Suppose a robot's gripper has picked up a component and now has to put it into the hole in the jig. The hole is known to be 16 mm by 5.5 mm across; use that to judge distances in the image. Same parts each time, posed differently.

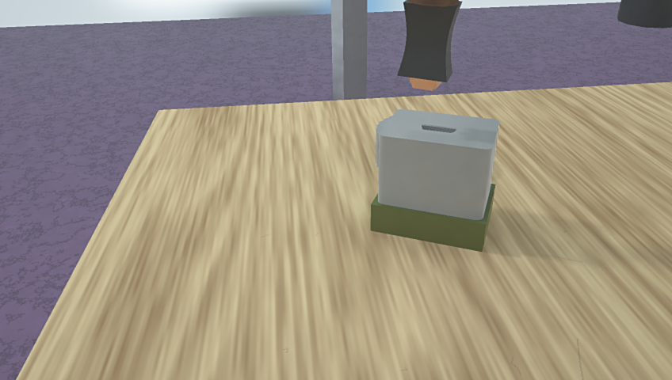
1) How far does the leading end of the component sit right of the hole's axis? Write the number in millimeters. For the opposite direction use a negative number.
-7.7
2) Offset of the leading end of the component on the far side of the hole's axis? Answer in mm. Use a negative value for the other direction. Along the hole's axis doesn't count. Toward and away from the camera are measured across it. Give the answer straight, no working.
-3.0
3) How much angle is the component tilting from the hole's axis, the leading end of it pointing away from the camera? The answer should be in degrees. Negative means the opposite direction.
1

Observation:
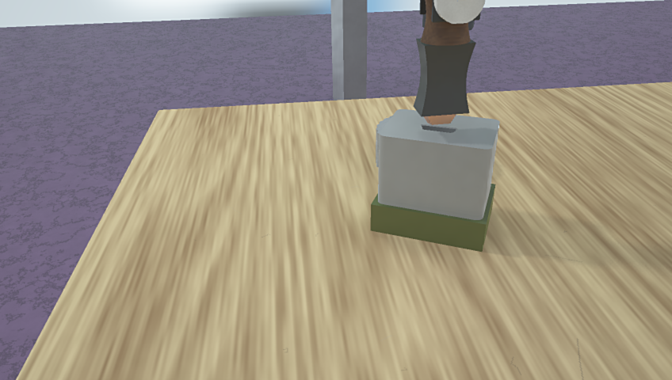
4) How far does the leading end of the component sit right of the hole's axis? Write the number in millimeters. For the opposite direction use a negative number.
0.5
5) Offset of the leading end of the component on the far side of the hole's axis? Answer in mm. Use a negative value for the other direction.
-4.7
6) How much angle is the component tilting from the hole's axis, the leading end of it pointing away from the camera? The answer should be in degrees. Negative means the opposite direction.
-1
